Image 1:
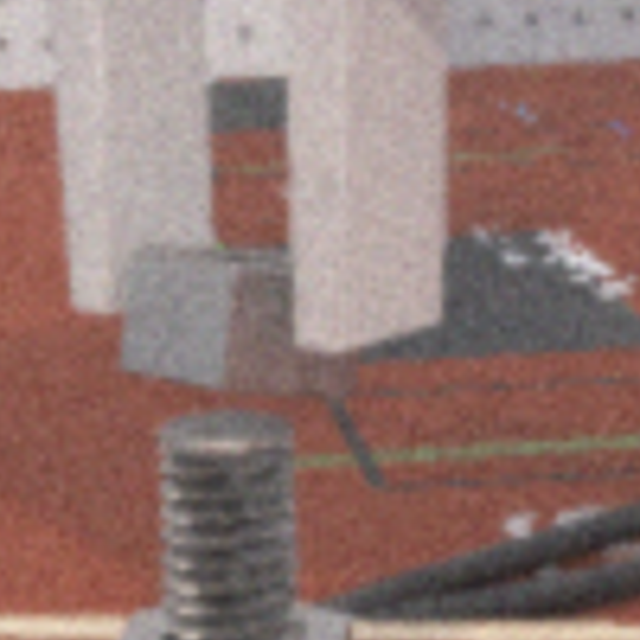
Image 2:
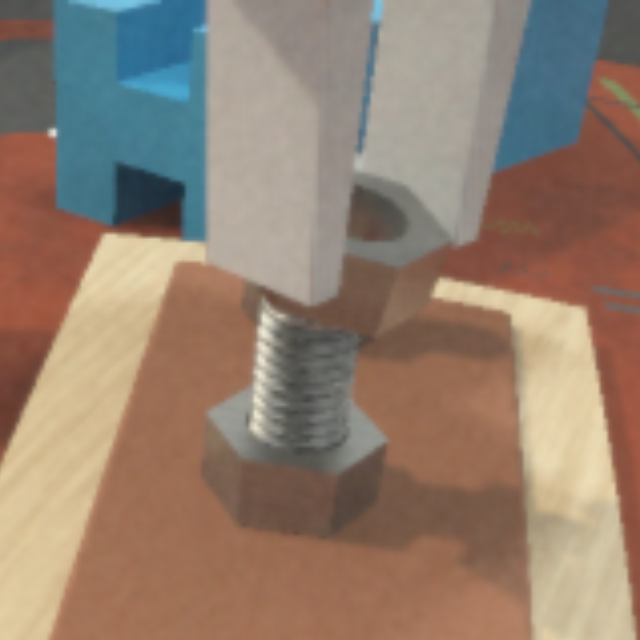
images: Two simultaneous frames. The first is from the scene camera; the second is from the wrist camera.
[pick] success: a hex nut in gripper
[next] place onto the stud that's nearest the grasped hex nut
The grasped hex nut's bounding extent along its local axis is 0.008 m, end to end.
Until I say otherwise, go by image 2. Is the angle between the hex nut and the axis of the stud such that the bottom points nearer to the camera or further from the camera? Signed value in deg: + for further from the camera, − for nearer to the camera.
7
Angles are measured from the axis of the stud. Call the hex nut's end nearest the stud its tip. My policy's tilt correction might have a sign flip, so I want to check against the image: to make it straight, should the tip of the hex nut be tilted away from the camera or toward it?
The tip should be tilted toward the camera.
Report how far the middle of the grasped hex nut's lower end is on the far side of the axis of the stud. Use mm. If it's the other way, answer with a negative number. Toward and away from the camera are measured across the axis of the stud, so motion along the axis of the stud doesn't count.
-1
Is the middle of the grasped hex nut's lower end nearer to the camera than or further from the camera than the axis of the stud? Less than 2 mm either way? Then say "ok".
ok
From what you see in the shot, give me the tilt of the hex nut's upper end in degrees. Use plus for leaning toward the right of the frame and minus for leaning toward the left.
8°
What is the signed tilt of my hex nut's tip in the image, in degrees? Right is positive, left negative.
-8°
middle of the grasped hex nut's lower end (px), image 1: [240, 379]
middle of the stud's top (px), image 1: [225, 426]
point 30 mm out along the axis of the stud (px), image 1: [210, 4]
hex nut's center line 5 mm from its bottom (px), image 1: [247, 308]
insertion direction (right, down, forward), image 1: [0.03, 1.00, -0.02]
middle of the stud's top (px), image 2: [312, 301]
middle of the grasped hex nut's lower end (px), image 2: [330, 281]
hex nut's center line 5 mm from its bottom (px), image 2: [343, 240]
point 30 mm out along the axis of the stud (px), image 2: [347, 12]
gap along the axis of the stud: 3 mm
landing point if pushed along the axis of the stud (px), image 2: [327, 308]
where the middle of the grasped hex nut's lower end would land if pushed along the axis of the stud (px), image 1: [241, 421]
